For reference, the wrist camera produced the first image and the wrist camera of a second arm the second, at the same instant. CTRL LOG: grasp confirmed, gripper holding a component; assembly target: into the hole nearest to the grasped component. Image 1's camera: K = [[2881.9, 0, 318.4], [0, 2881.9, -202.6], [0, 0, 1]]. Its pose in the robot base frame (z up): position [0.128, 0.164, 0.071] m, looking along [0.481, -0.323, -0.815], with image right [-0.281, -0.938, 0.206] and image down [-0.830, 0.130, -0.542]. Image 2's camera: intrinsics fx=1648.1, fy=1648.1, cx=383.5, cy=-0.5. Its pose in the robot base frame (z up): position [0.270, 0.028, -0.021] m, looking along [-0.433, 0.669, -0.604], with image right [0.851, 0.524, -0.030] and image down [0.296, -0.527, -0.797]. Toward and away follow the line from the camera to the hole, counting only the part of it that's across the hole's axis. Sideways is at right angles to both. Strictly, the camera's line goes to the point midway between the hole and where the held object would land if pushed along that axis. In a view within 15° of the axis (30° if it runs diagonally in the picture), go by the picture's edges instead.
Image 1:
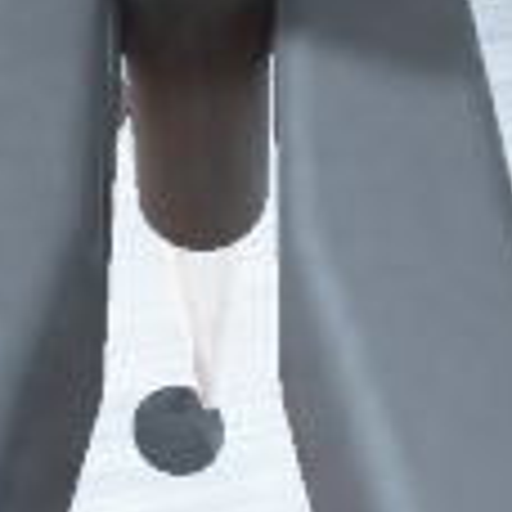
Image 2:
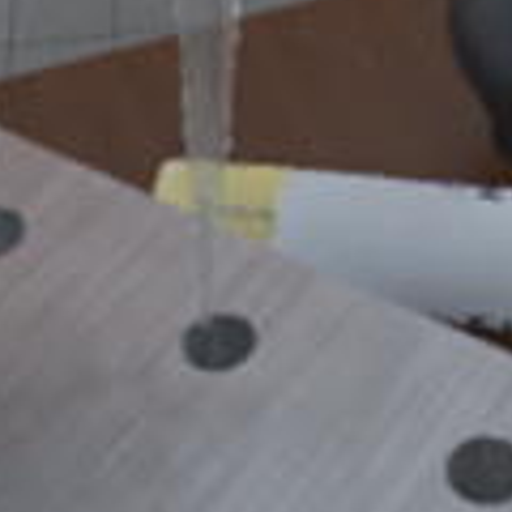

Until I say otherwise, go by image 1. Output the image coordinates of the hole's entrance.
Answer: [178, 430]
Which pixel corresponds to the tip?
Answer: [208, 401]
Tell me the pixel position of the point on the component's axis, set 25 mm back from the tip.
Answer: [205, 292]
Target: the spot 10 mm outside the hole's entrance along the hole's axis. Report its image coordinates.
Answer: [200, 381]
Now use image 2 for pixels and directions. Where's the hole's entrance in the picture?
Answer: [219, 341]
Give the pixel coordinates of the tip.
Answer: [206, 324]
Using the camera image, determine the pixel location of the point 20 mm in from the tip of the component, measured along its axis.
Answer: [207, 142]
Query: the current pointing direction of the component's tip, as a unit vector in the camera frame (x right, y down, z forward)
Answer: [-0.05, 0.89, 0.45]
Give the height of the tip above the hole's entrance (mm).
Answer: 4.3
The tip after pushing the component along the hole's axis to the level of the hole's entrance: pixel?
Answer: [210, 355]
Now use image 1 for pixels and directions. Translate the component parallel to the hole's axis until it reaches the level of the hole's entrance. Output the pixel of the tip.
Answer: [199, 422]
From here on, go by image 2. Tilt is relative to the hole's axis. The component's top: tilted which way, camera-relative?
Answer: Away from the camera.
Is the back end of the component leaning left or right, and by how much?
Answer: Right, 7°
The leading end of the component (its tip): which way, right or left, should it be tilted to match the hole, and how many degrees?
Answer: Right, 7°
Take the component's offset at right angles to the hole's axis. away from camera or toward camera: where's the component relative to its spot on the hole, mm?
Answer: toward camera, 1.5 mm
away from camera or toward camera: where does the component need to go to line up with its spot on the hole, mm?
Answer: away from camera, 1.5 mm
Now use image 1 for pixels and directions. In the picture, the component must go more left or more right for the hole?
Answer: More left
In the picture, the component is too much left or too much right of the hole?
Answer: Too much right
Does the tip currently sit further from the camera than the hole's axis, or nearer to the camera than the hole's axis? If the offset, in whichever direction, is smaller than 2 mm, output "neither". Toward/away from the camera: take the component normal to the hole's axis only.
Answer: neither
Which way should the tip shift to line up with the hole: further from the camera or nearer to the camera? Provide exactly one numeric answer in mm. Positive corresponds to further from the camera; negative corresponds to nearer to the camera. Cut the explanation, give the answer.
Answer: -1.3
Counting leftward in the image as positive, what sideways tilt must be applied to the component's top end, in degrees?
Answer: -8°
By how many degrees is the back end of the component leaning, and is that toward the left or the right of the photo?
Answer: 8°, toward the left.
